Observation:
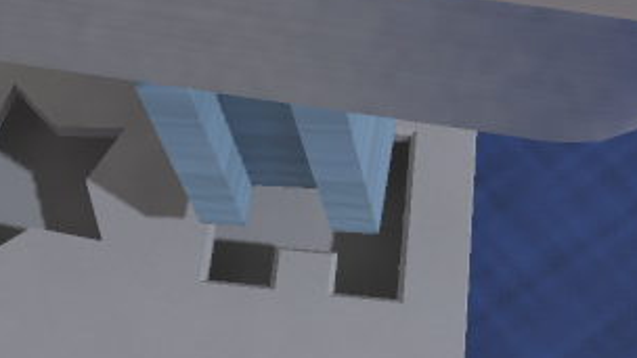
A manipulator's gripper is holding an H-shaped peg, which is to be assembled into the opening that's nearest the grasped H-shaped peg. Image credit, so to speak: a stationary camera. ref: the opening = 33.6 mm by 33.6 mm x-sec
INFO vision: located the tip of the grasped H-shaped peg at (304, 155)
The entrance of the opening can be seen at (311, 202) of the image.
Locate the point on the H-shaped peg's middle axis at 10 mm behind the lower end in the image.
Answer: (293, 122)

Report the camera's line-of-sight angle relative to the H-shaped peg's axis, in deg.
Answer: 34.5

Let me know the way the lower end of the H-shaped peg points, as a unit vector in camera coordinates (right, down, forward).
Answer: [0.16, 0.54, 0.83]

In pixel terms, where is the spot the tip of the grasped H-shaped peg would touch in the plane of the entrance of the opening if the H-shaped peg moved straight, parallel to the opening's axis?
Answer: (303, 198)

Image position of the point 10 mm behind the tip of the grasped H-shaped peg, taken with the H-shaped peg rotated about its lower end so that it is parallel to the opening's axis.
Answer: (305, 124)

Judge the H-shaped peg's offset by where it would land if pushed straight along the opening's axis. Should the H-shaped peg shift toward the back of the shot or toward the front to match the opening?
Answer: Toward the front

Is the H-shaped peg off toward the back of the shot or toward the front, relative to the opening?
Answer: Toward the back

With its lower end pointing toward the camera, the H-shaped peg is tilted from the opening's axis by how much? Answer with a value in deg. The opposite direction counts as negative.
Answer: 2.7

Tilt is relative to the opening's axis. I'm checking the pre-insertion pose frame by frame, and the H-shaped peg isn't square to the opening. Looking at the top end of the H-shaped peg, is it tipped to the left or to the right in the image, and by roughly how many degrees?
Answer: To the left, about 10.7°

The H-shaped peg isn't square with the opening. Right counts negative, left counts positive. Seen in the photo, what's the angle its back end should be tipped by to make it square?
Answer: -10.7°

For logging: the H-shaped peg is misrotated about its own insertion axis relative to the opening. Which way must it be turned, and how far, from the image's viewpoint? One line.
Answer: counterclockwise 3.2 degrees
